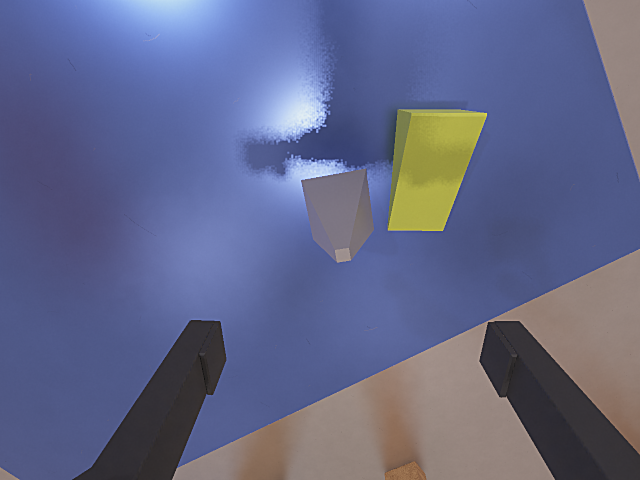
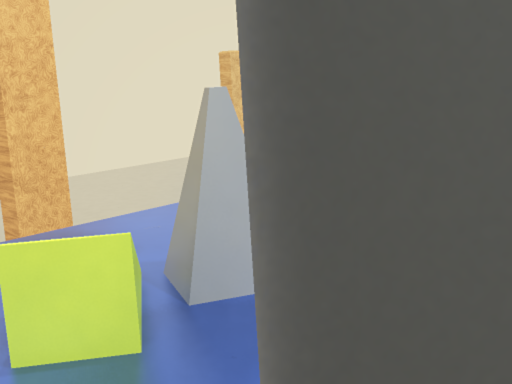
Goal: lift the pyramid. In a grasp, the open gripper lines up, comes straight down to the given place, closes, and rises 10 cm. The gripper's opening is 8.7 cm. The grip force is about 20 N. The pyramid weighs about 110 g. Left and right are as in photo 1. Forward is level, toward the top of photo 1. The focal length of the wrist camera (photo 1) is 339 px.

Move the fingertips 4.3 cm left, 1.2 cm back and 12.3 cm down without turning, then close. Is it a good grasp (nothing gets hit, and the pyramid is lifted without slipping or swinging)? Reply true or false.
false

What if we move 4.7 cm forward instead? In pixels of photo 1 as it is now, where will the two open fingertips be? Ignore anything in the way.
(205, 209) and (515, 207)

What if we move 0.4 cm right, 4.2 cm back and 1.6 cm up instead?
(235, 469) and (490, 472)

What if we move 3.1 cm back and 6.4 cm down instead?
(263, 307) and (422, 307)

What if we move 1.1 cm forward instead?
(220, 313) and (489, 314)

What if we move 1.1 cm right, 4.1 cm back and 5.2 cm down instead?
(281, 337) and (447, 337)

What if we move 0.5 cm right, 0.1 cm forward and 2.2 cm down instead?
(252, 301) and (472, 302)
